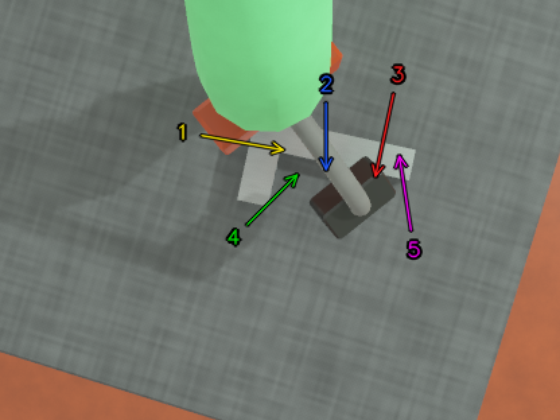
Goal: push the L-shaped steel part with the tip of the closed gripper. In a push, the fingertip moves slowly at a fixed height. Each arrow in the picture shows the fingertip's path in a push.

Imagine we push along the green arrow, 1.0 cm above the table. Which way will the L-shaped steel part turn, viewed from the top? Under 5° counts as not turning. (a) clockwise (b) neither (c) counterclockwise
b
